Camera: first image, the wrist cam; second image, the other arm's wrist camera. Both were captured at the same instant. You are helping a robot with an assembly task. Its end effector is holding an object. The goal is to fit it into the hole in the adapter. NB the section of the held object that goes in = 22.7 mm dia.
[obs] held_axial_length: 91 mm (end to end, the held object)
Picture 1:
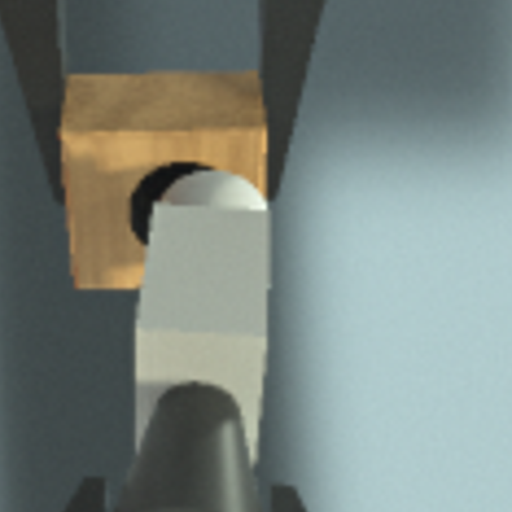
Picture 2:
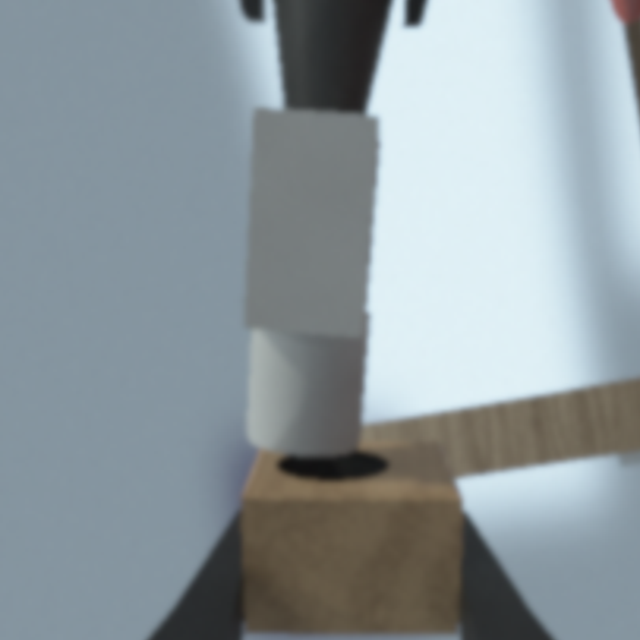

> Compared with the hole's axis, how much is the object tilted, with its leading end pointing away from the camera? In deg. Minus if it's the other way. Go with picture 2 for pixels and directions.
-2.7
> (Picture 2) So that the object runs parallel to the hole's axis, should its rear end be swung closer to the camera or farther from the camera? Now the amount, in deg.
Closer, 2.7°
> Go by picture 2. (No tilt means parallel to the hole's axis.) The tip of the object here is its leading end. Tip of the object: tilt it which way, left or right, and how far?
4.3° to the right
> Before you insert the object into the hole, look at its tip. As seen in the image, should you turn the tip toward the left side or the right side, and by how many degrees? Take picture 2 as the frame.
The right side, 4.3 degrees
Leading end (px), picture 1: x=212, y=217
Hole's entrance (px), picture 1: x=184, y=212
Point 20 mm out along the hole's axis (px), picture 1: x=185, y=264
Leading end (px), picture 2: x=303, y=442
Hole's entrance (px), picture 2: x=332, y=463
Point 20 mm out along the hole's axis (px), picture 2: x=332, y=366
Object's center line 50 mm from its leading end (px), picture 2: x=320, y=179
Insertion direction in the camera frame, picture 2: [0.00, 0.96, 0.29]
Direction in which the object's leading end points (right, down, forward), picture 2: [-0.07, 0.97, 0.25]
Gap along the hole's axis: 5.0 mm
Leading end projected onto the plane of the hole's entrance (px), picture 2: x=304, y=466
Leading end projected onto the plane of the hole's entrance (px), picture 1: x=212, y=205
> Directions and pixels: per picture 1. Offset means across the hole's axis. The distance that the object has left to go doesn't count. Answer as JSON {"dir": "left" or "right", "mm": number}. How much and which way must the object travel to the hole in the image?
{"dir": "left", "mm": 5.8}
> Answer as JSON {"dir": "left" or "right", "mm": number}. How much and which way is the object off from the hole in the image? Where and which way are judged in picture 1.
{"dir": "right", "mm": 5.8}
